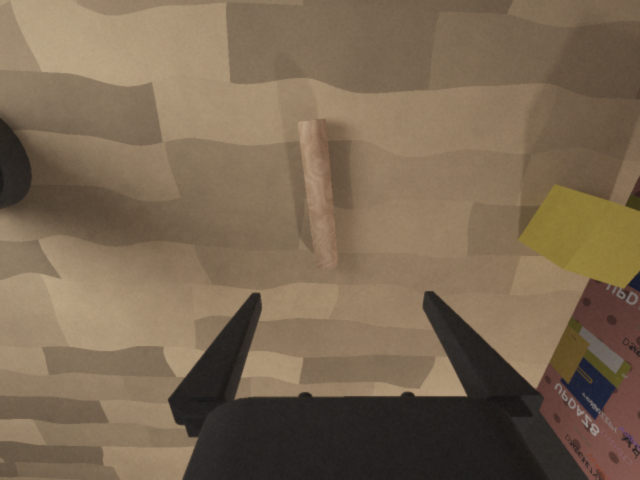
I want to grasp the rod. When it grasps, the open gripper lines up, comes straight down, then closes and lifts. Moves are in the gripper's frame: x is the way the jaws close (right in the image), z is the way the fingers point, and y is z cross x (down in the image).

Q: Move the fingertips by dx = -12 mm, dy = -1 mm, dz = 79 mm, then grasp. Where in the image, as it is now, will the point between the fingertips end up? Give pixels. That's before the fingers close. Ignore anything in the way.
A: (322, 242)

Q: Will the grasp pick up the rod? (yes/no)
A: no
